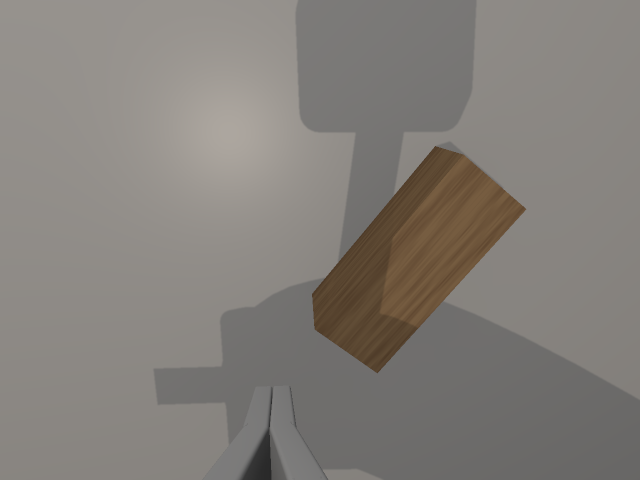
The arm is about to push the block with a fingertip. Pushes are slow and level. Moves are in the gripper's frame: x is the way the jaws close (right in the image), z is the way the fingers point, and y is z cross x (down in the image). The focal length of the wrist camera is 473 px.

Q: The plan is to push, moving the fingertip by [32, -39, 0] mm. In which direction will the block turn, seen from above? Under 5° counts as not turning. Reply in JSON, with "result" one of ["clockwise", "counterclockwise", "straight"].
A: {"result": "straight"}
